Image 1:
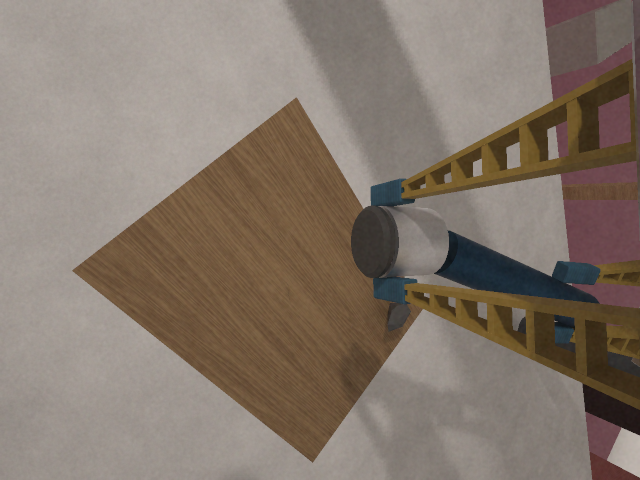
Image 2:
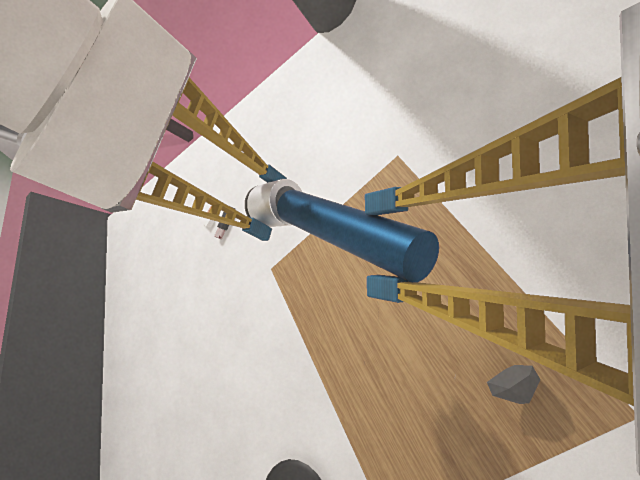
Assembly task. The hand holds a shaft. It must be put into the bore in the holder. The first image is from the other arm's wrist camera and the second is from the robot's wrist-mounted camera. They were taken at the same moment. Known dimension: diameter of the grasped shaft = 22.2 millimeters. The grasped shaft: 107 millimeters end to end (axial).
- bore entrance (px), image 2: (288, 202)
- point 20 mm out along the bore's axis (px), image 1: (456, 241)
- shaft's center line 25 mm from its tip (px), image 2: (312, 214)
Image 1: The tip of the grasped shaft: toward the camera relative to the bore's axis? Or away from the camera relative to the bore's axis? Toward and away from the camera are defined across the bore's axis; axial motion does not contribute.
toward
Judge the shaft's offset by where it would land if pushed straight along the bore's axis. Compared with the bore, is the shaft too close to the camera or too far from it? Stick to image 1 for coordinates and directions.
Too close
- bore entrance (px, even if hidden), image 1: (424, 241)
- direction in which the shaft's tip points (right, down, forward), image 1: [-0.89, -0.33, -0.32]
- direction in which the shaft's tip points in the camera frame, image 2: [-0.56, -0.28, 0.78]
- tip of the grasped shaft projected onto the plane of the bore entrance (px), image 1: (427, 251)
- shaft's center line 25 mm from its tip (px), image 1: (477, 267)
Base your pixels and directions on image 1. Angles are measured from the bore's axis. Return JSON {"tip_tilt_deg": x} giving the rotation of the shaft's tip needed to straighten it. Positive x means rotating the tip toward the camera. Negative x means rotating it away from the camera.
{"tip_tilt_deg": 2}
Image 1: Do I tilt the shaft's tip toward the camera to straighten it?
Yes.
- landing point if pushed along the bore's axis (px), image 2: (284, 207)
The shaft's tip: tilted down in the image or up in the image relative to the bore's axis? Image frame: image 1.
up
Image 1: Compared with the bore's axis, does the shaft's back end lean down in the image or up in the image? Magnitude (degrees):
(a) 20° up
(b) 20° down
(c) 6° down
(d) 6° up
b
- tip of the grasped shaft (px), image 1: (440, 251)
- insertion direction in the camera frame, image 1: [-0.93, 0.00, -0.38]
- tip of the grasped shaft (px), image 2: (291, 206)
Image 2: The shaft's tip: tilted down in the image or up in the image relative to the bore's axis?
up
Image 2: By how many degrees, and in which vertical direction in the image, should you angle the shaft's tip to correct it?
15° down
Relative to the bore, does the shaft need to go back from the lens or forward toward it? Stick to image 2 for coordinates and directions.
Back from the lens, 4.2 mm.
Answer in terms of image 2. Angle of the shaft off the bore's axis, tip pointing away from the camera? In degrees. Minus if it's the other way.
+13
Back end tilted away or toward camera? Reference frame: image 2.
toward
